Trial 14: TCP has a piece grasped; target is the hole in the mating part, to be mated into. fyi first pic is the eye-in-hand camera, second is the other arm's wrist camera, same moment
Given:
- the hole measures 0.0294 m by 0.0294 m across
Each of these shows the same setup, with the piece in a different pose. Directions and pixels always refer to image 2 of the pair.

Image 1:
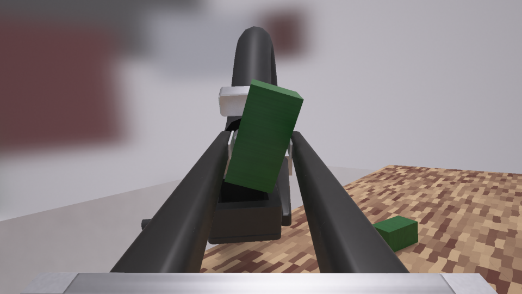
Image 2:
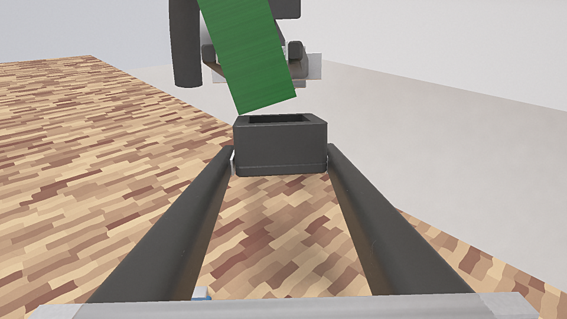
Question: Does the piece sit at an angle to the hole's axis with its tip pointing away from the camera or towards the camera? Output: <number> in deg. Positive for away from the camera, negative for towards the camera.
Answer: 1
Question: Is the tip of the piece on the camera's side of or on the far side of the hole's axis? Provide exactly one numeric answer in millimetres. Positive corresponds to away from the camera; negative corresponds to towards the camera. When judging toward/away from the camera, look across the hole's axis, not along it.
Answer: 0
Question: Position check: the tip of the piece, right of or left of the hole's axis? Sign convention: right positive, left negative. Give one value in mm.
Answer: -4
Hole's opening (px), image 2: x=277, y=118
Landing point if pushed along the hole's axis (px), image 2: x=269, y=118

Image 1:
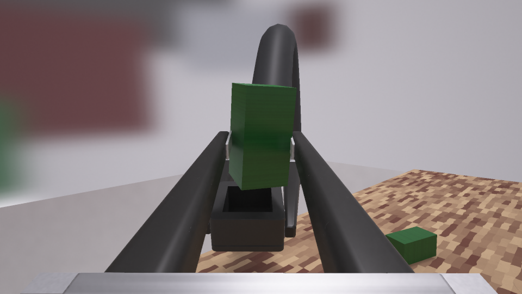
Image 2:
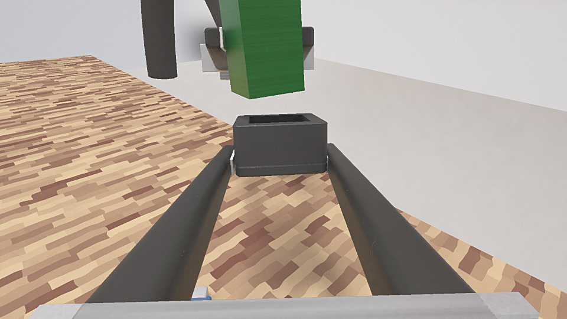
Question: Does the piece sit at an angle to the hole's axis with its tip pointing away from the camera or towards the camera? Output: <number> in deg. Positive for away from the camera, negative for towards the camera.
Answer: 8
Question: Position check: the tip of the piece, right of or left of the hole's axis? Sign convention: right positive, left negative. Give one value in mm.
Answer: -5
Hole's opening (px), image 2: x=277, y=118
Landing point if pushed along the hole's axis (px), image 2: x=267, y=118

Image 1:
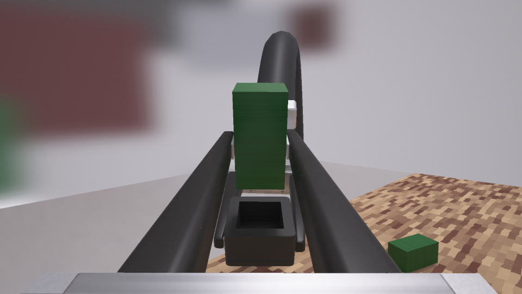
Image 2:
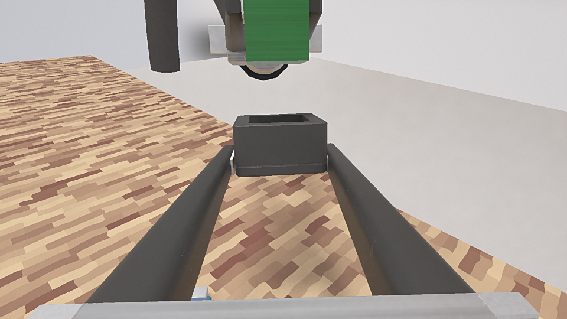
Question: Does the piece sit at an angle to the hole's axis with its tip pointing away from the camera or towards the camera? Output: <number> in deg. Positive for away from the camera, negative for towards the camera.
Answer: 0
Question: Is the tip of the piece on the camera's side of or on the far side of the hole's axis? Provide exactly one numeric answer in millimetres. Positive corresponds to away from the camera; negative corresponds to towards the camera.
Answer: 0
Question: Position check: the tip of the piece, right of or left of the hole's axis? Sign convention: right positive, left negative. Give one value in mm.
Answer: 0
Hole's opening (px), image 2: x=277, y=118
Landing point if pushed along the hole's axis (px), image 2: x=277, y=118

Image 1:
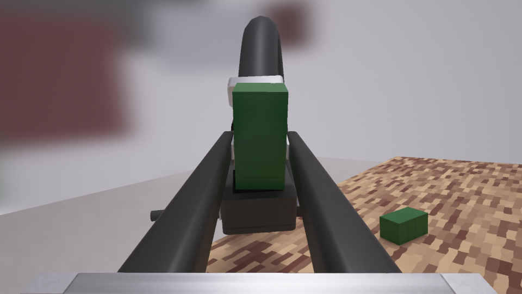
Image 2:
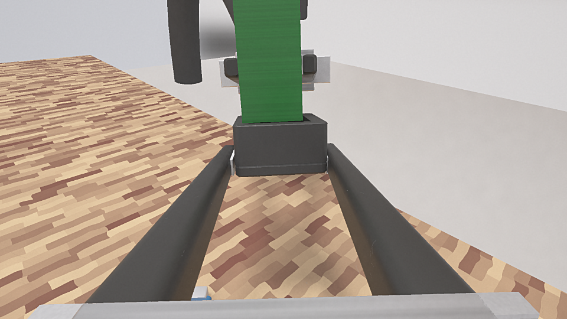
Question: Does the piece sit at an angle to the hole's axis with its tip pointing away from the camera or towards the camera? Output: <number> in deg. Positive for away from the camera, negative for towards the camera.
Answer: 0
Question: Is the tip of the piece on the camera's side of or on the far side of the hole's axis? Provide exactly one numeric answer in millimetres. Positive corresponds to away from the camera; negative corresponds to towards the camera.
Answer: -1
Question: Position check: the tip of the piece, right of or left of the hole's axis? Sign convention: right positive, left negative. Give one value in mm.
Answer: -2
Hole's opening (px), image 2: x=277, y=118
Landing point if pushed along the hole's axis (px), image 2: x=273, y=119

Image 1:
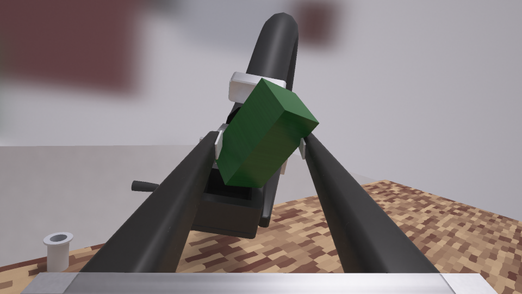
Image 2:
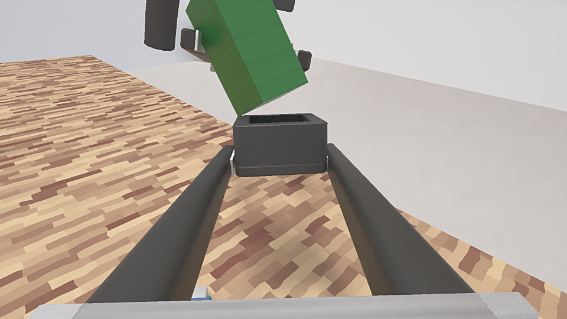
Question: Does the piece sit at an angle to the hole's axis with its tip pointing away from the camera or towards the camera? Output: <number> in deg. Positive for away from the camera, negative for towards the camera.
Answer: -5
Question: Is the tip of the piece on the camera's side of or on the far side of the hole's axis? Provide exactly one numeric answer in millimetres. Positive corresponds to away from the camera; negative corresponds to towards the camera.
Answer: -2
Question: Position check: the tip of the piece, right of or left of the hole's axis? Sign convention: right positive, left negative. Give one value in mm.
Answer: -3
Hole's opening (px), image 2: x=277, y=118
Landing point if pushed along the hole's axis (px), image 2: x=272, y=119
